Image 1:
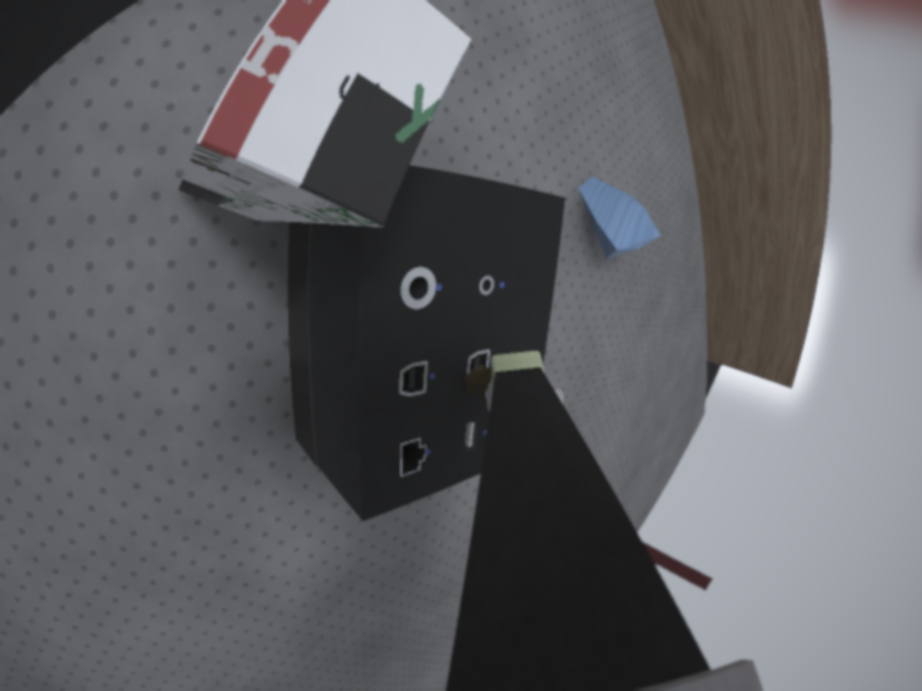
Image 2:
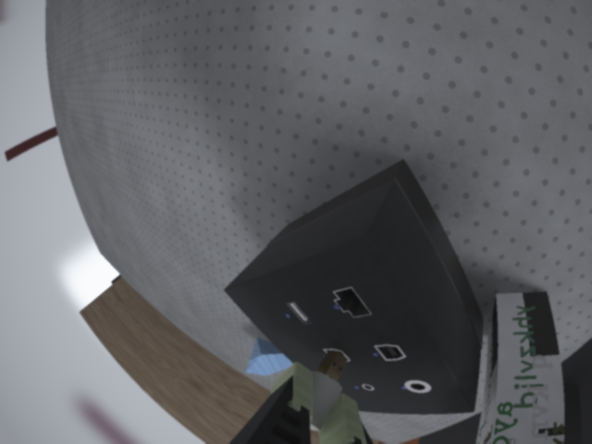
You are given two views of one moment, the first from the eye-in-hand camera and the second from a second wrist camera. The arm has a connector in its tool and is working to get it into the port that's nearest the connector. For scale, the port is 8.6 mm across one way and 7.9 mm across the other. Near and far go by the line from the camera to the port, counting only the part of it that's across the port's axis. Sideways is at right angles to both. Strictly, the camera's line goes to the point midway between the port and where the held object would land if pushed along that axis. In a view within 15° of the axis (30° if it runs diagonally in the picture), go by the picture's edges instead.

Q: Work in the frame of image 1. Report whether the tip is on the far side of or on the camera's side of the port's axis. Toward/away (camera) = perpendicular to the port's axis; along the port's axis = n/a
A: Camera's side
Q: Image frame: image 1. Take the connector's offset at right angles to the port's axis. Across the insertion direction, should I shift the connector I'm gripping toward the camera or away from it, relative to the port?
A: I should shift it away from the camera.
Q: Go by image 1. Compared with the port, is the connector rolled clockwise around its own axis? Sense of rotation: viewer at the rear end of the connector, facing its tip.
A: No
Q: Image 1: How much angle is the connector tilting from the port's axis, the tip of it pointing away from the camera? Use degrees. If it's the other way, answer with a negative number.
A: -1.6
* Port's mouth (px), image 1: (478, 365)
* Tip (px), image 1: (473, 379)
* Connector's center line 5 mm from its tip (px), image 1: (484, 384)
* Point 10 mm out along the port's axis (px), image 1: (499, 375)
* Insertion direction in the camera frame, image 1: [-0.67, -0.28, 0.69]
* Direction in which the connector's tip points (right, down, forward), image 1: [-0.70, -0.27, 0.67]
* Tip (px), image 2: (338, 356)
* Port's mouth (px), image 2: (337, 355)
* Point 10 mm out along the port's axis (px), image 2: (327, 374)
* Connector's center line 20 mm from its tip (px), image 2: (315, 397)
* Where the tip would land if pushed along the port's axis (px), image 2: (341, 351)
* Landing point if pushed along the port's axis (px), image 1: (468, 376)
